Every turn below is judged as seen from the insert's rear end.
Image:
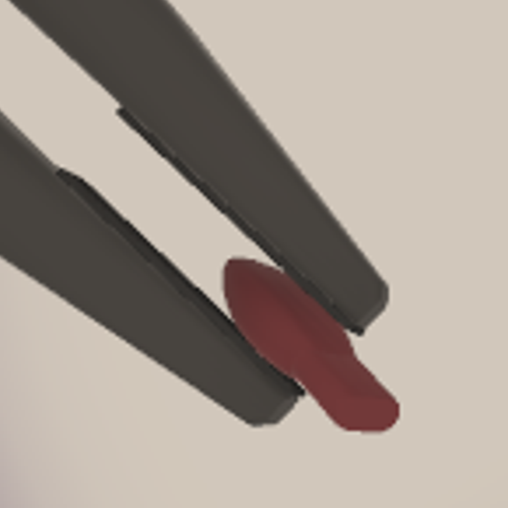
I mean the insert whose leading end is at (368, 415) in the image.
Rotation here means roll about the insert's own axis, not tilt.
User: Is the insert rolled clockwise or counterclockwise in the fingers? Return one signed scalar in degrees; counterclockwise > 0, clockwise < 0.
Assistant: -25.4
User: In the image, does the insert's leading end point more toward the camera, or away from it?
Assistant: toward
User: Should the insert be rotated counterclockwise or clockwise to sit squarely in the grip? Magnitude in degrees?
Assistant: counterclockwise, 25.4°
